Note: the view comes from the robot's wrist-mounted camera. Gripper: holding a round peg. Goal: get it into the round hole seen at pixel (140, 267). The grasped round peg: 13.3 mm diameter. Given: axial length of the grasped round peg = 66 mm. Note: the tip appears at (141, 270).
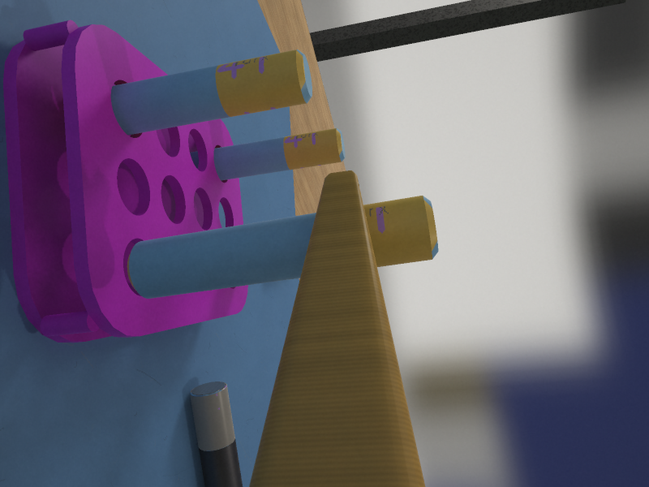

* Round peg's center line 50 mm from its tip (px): (355, 238)
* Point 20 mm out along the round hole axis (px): (210, 258)
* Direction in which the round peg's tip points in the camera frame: [-0.97, 0.15, 0.18]
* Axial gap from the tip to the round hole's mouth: 9.8 mm
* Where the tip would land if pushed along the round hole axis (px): (102, 275)
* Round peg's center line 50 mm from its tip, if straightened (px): (356, 243)

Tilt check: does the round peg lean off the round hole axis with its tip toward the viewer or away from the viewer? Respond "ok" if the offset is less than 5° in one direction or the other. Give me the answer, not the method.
ok

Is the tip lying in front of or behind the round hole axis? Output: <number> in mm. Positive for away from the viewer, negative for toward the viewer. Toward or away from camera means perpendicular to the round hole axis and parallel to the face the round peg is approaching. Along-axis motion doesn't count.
-16.3

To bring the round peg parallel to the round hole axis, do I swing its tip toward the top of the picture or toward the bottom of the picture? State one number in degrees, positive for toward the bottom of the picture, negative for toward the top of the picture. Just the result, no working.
-1
